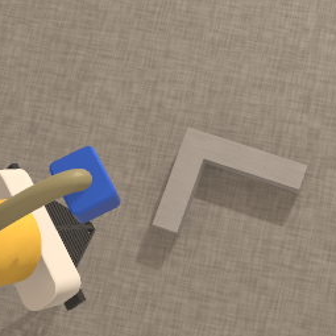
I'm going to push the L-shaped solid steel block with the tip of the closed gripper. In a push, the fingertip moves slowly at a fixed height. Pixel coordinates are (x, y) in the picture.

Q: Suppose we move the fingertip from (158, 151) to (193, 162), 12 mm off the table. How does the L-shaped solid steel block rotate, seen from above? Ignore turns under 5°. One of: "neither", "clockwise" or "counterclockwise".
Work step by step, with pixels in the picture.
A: In the picture, it goes mostly right.
The center of mass is at (219, 172).
The push's line passes through the center of mass.
Pushing right, through the center of mass, slides it with almost no turn.
Answer: neither
